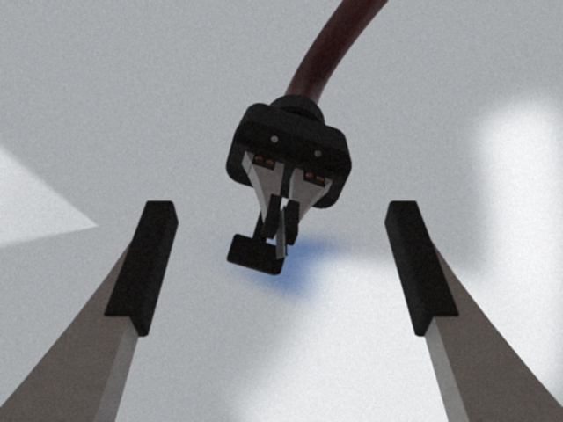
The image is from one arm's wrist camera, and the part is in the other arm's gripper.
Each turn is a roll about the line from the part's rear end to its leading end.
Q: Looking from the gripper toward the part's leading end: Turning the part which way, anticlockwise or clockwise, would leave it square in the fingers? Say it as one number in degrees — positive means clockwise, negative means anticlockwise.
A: -19

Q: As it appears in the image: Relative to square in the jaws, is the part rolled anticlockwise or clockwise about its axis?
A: Anticlockwise

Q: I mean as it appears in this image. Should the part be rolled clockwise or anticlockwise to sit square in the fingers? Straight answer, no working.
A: Clockwise

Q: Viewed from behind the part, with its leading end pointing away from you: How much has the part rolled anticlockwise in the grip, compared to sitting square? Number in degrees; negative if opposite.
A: -19

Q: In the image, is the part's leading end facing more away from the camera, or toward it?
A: Toward
